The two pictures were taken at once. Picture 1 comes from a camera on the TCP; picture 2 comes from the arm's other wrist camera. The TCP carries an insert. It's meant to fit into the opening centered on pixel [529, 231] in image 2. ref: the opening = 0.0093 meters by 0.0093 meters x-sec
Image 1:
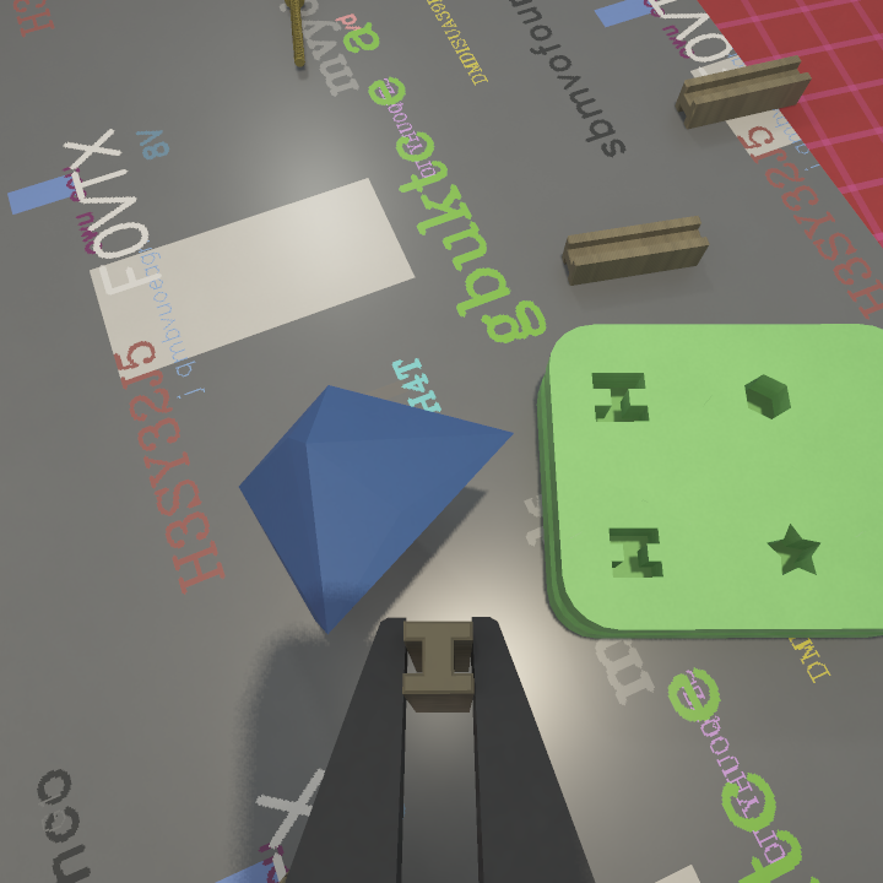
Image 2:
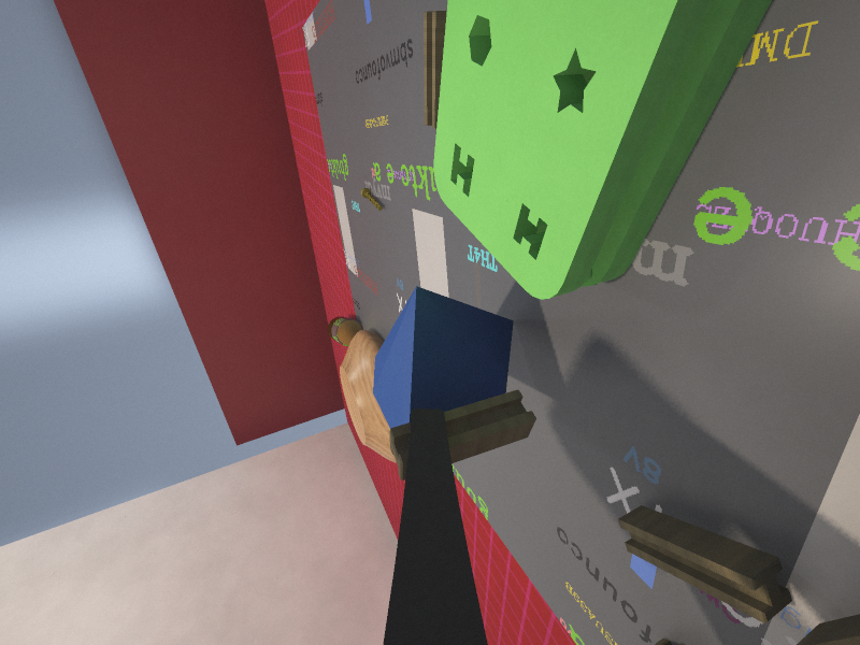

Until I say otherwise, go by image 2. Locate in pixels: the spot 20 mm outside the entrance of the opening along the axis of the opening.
(450, 249)

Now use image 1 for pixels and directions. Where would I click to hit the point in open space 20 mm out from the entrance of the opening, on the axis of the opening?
(668, 527)

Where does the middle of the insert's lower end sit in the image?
(442, 684)

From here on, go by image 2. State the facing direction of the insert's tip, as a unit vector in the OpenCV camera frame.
[0.94, -0.21, 0.28]

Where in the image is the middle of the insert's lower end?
(524, 413)

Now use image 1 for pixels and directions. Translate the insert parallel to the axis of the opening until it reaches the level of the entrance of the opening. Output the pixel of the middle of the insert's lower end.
(442, 685)

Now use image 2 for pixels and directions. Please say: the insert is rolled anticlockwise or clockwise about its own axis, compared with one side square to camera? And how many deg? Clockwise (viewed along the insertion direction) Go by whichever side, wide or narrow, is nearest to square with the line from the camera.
25° anticlockwise

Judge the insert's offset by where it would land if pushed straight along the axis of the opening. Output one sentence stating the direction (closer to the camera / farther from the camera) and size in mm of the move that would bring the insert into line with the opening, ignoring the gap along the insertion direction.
Move it 16 mm closer to the camera.

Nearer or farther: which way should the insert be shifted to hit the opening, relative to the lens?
Nearer

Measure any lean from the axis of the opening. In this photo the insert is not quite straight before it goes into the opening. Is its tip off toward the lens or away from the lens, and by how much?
Toward the lens, 4°

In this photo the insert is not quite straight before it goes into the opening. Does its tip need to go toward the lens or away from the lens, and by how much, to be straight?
Away from the lens, 4°

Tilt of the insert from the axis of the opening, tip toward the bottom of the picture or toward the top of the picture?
down

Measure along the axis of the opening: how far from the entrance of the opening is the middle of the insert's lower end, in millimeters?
7 mm

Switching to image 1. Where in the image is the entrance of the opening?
(635, 552)

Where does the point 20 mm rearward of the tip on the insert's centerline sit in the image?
(440, 669)

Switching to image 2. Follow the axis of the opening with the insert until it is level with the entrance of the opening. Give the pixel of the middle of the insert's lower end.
(547, 403)

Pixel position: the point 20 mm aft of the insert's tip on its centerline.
(448, 437)

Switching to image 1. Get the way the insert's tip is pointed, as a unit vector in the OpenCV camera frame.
[0.02, 0.42, 0.91]
